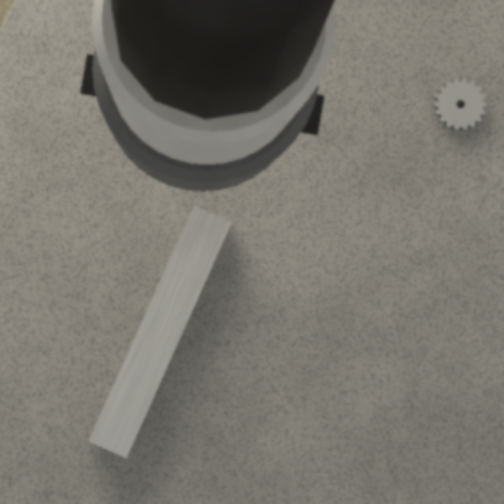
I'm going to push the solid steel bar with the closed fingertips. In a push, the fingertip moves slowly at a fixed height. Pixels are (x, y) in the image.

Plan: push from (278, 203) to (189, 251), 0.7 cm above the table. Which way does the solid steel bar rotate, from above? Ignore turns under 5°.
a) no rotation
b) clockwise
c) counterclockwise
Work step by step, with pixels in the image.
In the image, it goes mostly left.
The center of mass is at (160, 330).
The push's line passes above the center of mass.
Pushing left, above the center of mass, turns it counterclockwise.
Answer: c
